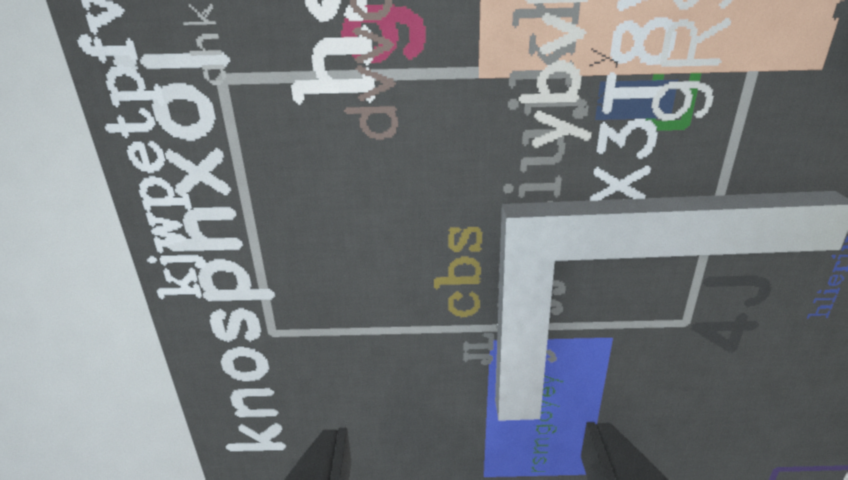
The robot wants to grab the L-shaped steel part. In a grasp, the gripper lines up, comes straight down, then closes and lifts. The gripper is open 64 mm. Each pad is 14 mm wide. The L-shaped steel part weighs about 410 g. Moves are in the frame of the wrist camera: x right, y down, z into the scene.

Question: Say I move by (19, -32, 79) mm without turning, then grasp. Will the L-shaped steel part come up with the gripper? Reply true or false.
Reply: true
